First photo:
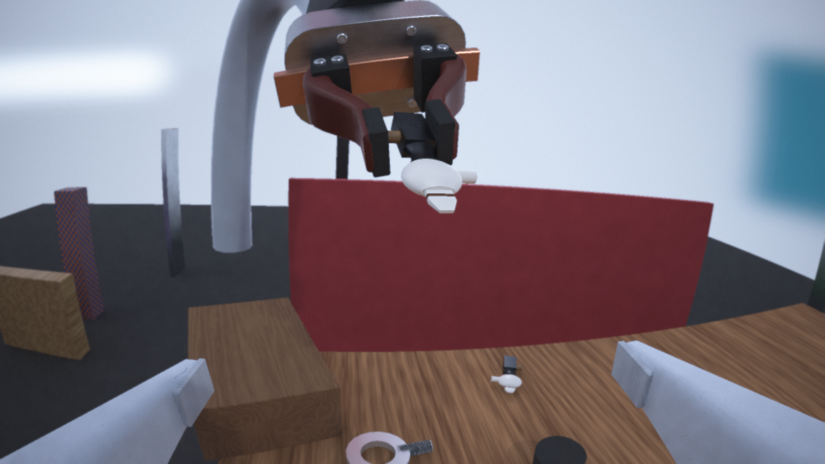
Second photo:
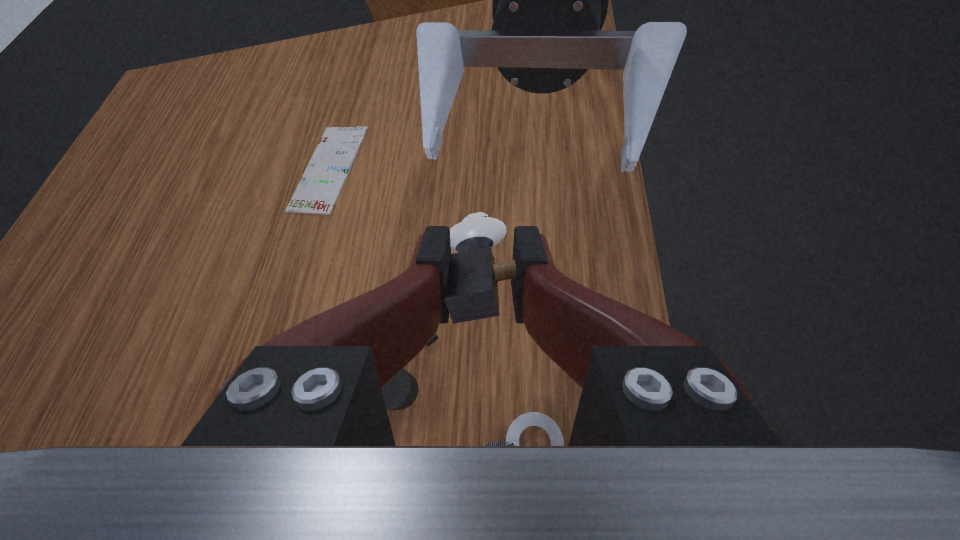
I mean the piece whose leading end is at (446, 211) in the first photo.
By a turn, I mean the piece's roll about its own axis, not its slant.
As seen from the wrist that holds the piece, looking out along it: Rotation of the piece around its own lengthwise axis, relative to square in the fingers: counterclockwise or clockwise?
Counterclockwise

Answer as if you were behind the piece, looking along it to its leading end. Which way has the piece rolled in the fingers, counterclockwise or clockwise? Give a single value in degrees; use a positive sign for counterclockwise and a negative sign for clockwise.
13

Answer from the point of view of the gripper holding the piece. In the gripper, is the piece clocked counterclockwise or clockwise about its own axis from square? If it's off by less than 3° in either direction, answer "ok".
Counterclockwise

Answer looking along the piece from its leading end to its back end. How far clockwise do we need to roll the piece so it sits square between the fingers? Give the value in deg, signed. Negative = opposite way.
-13

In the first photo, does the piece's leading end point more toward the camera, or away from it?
Toward
